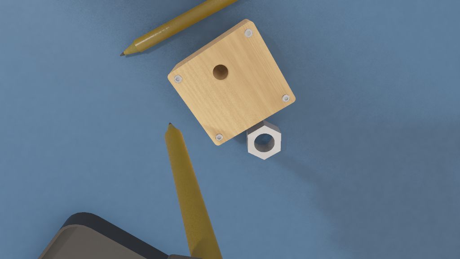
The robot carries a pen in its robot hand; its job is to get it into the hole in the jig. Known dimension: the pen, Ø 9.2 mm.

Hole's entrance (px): (220, 72)
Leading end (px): (169, 123)
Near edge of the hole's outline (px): (222, 65)
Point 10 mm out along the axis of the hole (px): (220, 76)
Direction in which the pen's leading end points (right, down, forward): [-0.29, -0.48, 0.83]
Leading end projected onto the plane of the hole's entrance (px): (177, 106)
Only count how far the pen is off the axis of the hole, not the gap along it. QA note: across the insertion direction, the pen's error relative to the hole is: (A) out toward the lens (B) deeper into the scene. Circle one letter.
B
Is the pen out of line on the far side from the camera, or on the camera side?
On the far side from the camera, 29.9 mm.
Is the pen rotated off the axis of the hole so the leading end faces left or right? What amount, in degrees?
17 degrees left
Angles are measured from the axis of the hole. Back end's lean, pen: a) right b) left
a
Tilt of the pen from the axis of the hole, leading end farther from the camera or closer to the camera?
Closer
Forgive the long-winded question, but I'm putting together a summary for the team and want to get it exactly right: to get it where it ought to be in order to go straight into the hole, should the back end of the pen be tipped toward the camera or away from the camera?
Toward
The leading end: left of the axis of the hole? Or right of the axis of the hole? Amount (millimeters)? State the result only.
20.2 mm left
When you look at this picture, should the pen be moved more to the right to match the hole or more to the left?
right
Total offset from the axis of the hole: 36.1 mm
